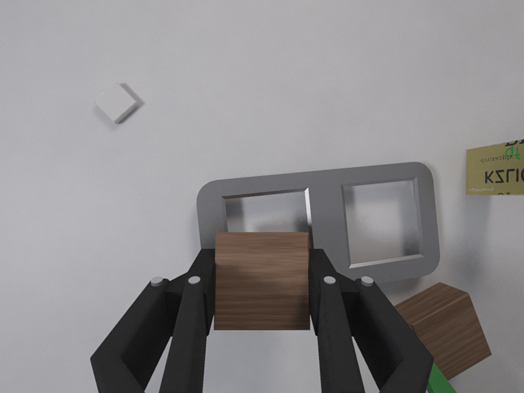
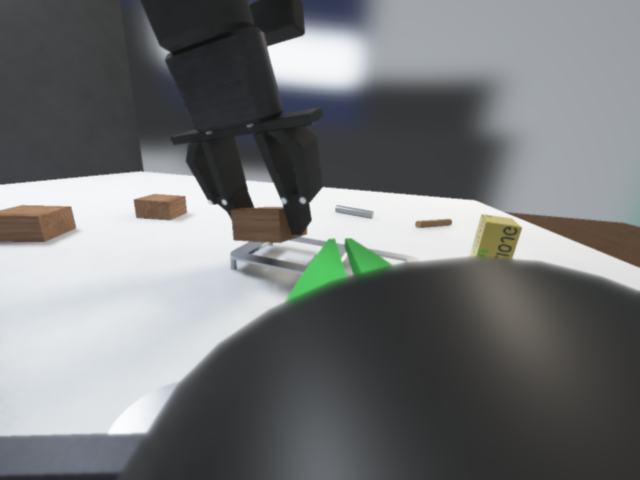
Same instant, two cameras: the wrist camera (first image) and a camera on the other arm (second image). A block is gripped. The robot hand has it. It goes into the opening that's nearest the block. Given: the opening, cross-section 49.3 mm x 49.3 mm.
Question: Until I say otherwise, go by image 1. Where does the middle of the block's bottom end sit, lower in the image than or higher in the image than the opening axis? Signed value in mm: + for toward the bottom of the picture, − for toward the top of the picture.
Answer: 18
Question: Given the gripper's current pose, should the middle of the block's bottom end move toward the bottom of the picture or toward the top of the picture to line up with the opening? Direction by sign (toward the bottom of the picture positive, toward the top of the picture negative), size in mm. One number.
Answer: -18
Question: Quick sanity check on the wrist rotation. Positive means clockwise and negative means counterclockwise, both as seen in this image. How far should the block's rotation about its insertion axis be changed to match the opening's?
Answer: -6°
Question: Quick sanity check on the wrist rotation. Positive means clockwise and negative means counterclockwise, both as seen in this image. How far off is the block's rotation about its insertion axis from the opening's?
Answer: 6°
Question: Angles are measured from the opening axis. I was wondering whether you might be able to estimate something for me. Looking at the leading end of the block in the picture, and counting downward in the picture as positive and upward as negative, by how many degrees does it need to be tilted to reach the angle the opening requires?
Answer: -6°
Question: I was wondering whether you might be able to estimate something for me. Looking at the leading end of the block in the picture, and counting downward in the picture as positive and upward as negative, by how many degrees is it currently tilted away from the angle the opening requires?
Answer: +6°
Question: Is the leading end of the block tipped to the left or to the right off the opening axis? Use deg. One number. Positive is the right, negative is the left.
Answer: 9
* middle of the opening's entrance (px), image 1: (270, 235)
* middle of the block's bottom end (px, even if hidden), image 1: (262, 272)
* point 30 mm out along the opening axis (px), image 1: (281, 244)
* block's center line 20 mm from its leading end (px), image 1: (262, 279)
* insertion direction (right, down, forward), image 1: [-0.16, 0.00, 0.99]
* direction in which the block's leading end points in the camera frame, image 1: [0.00, 0.11, 0.99]
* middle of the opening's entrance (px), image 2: (289, 248)
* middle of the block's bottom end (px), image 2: (272, 237)
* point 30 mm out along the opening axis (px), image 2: (291, 216)
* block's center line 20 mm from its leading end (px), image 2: (270, 213)
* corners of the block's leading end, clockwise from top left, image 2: (234, 240), (266, 233), (306, 234), (280, 243)
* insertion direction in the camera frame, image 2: [-0.07, 0.94, 0.32]
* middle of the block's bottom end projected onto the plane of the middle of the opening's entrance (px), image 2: (272, 253)
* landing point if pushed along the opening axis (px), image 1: (258, 266)
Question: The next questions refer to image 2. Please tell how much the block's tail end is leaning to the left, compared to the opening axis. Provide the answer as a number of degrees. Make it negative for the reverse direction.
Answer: 4
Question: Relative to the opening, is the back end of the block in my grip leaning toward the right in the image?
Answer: No
